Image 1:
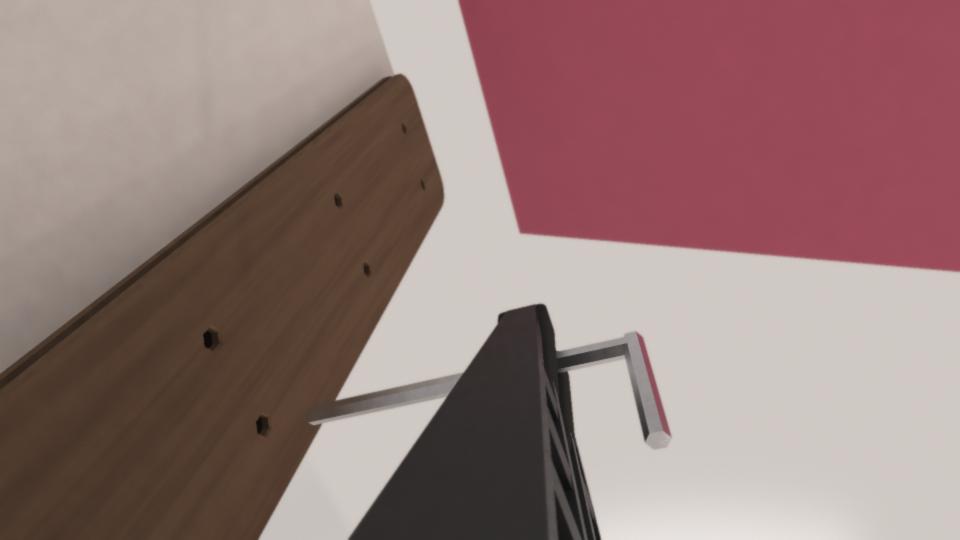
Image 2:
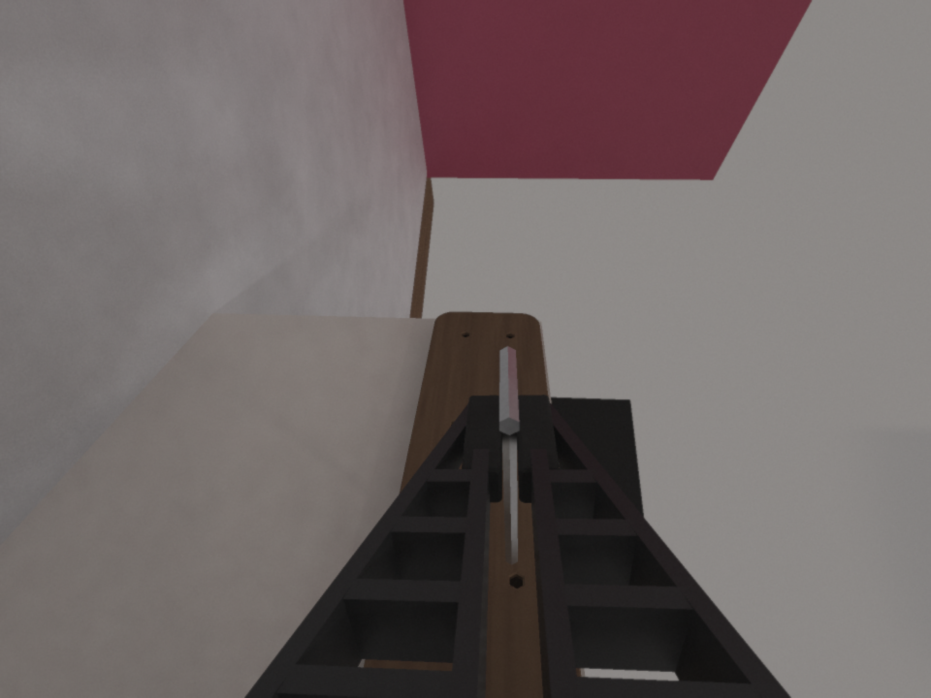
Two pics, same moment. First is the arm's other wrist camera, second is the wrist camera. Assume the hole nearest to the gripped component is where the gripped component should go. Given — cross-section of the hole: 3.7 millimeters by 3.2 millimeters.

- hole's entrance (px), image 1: [264, 425]
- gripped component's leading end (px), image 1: [310, 415]
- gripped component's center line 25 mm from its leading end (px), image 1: [453, 385]
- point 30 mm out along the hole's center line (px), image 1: [426, 413]
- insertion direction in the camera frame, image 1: [-0.95, 0.13, 0.29]
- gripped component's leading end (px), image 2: [511, 559]
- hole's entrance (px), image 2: [516, 580]
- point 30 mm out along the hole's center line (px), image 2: [524, 504]
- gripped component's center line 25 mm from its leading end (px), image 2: [510, 478]
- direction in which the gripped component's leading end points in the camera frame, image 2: [0.06, 0.87, 0.49]
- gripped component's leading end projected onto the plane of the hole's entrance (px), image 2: [509, 581]
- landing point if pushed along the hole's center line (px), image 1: [258, 419]

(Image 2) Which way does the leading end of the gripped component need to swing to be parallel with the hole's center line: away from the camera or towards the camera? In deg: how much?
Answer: 7° away

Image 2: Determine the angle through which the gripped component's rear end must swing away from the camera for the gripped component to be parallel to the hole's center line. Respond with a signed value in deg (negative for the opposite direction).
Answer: -7

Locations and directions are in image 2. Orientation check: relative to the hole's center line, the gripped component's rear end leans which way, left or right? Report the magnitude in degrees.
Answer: 4° left

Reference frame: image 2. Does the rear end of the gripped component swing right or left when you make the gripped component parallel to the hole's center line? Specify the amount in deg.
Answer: 4° right

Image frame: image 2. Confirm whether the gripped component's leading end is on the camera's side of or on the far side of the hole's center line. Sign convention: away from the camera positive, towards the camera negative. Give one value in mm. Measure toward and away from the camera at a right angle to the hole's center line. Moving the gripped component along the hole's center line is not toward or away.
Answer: -0.6

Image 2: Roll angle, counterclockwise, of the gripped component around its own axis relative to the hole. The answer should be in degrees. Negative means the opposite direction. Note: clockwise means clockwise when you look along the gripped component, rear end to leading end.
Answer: 0

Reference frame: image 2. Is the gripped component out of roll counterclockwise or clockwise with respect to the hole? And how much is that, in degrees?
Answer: 0°

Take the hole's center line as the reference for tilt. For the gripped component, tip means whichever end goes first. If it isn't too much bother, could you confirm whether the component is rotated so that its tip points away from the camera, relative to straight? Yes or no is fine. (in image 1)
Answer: No
